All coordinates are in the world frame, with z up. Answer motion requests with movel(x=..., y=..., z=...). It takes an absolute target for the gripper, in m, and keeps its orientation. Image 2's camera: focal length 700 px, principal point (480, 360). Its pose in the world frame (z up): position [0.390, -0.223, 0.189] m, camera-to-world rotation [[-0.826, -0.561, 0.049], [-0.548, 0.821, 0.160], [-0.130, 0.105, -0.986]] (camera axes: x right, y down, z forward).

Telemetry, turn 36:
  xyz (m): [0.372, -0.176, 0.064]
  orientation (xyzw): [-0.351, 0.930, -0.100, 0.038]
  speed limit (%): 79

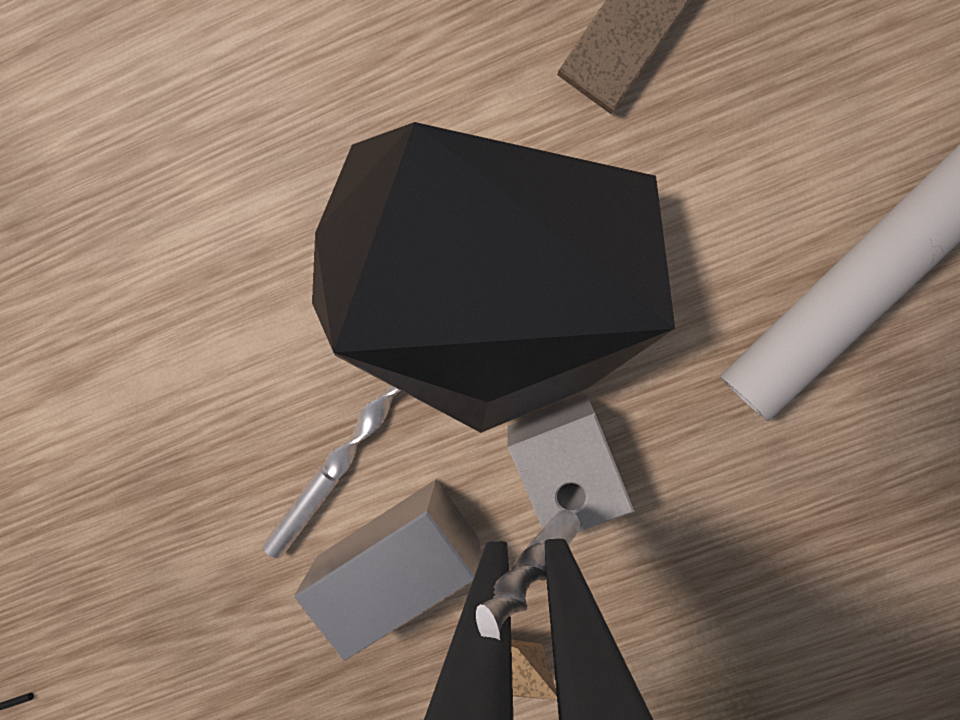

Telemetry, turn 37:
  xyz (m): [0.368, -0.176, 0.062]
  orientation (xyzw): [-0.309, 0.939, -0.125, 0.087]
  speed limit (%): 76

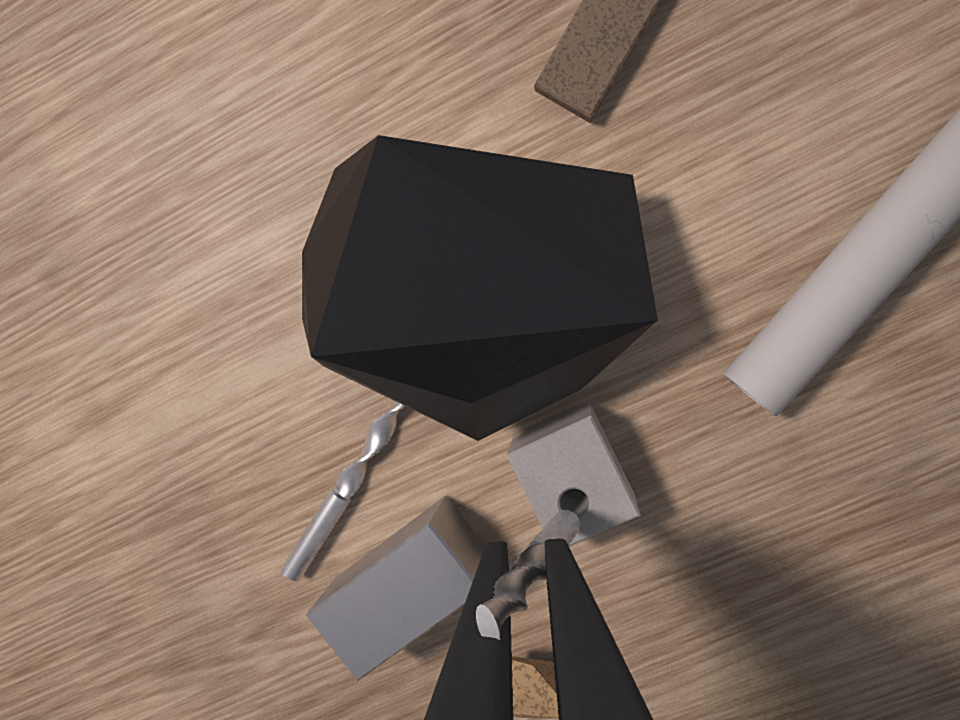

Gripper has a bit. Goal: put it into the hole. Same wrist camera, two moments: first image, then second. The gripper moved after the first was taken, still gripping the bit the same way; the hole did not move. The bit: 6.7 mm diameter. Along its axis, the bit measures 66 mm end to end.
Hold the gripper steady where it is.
movel(x=0.368, y=-0.176, z=0.062)

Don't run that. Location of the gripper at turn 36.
[0.372, -0.176, 0.064]

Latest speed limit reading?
76%
